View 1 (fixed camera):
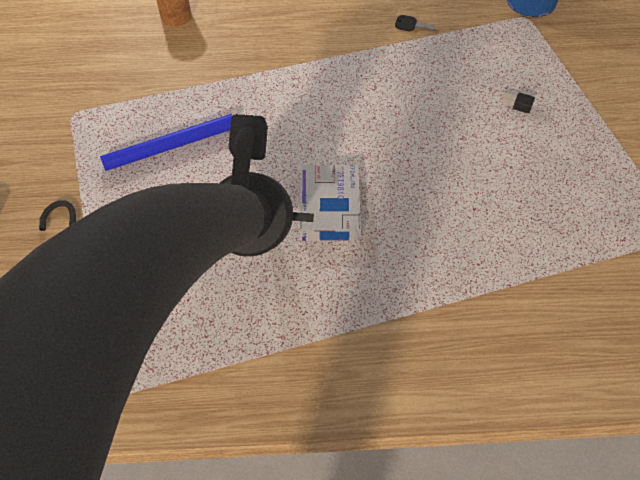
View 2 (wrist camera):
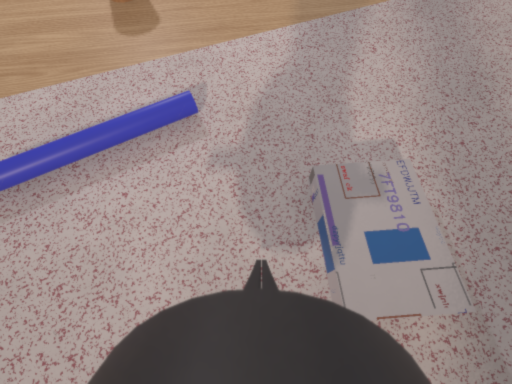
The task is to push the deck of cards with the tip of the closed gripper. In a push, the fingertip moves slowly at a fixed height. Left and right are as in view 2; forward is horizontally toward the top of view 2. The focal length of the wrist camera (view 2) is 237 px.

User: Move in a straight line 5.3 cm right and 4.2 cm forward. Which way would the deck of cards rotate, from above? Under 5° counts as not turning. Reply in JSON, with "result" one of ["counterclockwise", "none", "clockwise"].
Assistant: {"result": "clockwise"}
